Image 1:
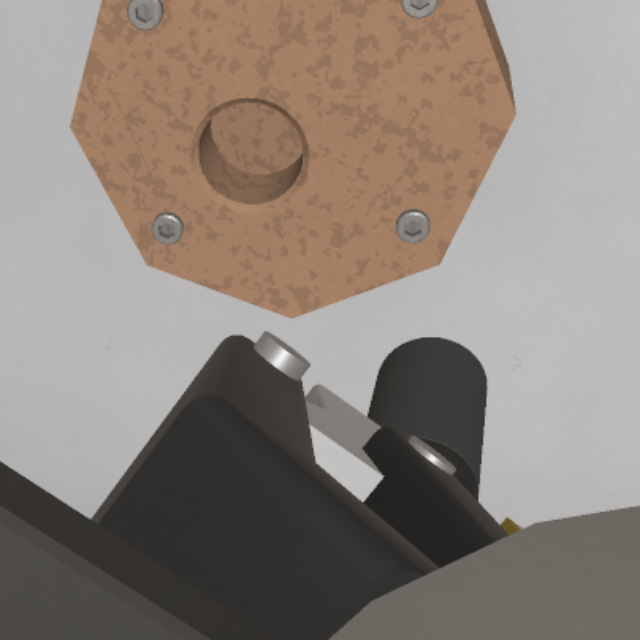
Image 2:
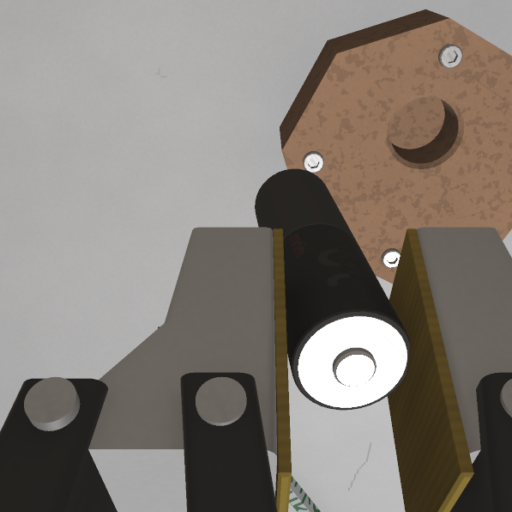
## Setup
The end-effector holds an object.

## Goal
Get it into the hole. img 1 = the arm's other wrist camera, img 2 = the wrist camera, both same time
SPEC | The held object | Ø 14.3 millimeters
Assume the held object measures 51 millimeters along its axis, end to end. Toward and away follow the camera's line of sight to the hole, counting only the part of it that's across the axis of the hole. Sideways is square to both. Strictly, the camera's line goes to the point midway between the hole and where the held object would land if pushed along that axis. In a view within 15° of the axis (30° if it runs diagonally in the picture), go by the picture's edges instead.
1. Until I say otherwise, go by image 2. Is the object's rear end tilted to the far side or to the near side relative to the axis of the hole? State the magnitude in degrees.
3 deg to the far side
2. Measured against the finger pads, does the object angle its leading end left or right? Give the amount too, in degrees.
5 deg left
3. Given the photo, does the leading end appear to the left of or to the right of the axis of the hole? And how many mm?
31 mm left
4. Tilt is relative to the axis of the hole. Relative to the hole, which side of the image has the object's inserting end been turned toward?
Left
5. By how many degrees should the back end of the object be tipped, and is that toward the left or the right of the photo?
5°, toward the left.
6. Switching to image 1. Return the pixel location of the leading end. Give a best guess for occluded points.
(431, 384)
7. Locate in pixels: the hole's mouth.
(249, 157)
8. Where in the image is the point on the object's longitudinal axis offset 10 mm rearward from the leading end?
(425, 422)
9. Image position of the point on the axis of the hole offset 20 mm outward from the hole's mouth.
(230, 210)
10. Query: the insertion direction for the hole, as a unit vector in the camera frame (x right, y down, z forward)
[0.18, -0.59, 0.79]
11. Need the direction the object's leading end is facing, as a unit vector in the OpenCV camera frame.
[0.26, -0.53, 0.81]
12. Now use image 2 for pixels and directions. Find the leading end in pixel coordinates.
(292, 204)
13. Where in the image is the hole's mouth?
(425, 132)
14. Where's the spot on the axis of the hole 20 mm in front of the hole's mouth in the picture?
(448, 157)
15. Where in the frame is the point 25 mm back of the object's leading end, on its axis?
(315, 265)
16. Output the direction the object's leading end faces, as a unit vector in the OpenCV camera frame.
[-0.09, -0.44, 0.89]
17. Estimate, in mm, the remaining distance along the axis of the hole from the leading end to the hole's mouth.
36 mm
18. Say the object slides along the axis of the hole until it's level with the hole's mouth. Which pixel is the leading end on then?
(285, 149)
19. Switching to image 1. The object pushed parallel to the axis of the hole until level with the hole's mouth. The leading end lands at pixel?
(433, 263)
